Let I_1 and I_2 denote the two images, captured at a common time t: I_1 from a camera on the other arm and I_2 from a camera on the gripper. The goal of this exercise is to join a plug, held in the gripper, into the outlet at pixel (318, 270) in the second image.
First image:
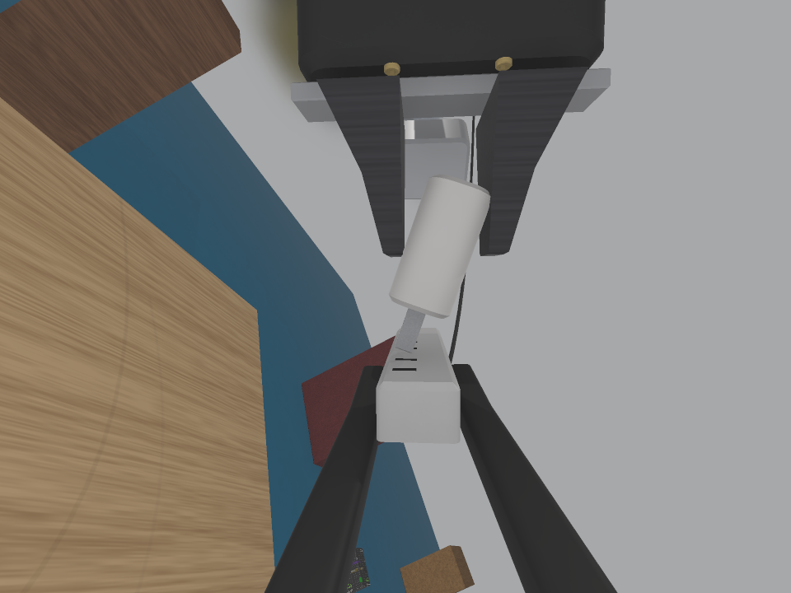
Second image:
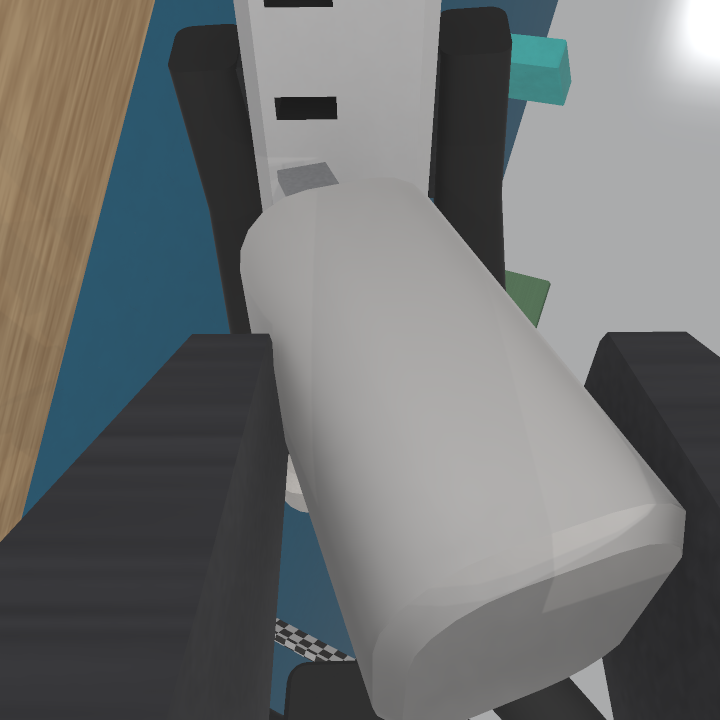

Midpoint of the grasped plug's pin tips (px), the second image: x=304, y=214
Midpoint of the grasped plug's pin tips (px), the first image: x=404, y=346

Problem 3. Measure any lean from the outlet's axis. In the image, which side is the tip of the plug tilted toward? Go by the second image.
Left
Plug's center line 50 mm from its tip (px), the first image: x=450, y=215

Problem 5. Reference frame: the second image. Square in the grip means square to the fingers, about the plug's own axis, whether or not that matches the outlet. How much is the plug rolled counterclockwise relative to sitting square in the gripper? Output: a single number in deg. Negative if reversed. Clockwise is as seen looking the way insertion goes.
0
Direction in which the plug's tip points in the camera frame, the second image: [-0.33, -0.66, 0.67]
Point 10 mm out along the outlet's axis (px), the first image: x=405, y=334
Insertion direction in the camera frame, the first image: [0.01, 1.00, 0.07]

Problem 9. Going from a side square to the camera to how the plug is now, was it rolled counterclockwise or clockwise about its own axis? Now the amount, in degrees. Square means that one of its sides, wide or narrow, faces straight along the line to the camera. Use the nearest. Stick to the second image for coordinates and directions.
Clockwise, 20 degrees
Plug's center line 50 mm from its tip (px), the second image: x=471, y=530
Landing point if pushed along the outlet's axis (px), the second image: x=306, y=200

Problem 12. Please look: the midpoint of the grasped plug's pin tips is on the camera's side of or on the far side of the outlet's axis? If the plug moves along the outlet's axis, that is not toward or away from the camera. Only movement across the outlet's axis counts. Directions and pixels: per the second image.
Camera's side

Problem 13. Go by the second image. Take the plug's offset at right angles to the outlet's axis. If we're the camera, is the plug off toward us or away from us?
toward us

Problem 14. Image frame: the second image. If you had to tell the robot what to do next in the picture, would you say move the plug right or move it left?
I'd say move it right.

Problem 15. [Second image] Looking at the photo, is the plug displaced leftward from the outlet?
Yes
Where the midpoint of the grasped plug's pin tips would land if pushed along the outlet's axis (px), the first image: x=404, y=355
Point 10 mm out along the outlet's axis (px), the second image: x=314, y=313
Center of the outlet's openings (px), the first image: x=405, y=364

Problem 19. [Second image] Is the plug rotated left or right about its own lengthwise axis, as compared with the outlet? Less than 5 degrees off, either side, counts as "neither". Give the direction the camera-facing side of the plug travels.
neither
